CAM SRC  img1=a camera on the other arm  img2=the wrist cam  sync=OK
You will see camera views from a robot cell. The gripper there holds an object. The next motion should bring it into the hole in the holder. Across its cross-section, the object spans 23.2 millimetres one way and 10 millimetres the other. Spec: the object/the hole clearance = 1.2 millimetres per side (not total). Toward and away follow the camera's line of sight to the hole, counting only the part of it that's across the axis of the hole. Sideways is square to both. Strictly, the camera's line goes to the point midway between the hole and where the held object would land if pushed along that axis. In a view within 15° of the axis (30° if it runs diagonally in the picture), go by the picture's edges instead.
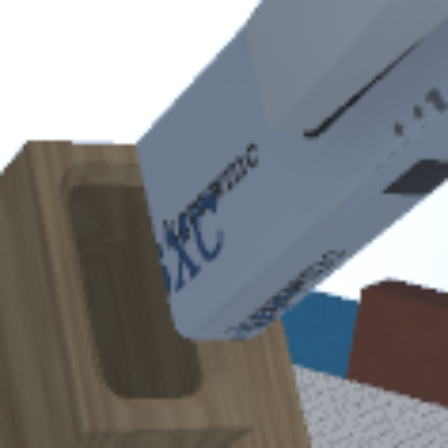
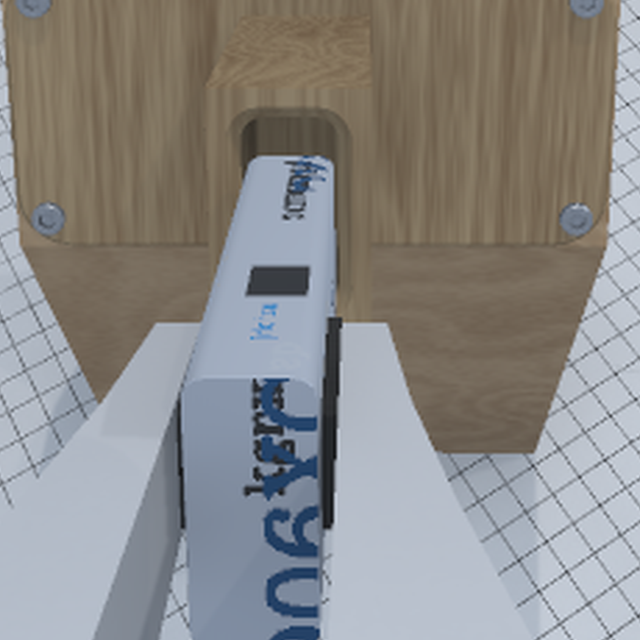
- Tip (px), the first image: (197, 236)
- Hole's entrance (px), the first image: (142, 282)
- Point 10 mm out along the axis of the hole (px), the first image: (184, 242)
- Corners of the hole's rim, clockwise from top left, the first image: (69, 175), (168, 178), (215, 390), (113, 392)
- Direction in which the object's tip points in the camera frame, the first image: [-0.42, 0.36, 0.83]
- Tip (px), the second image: (292, 249)
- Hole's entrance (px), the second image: (289, 217)
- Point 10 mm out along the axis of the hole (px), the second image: (284, 247)
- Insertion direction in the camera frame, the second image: [0.00, -0.24, 0.97]
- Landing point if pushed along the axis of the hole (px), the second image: (297, 216)
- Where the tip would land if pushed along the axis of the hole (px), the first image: (149, 281)
